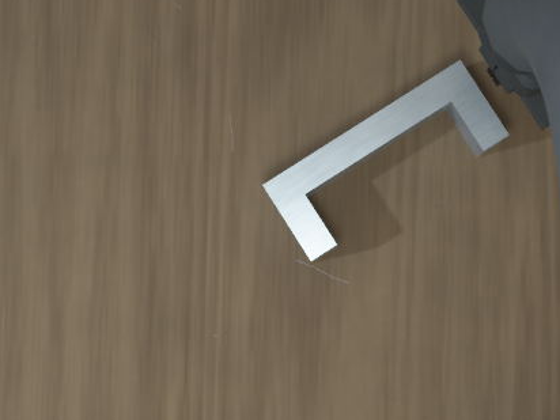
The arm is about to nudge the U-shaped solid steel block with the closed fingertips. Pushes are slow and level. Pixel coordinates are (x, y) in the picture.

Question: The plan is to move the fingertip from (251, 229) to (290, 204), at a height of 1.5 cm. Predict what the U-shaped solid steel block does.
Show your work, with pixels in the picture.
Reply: In the picture, it goes mostly right.
The center of mass is at (377, 151).
The push's line passes through the center of mass.
Pushing right, through the center of mass, slides it with almost no turn.
Answer: It slides along with almost no turn.
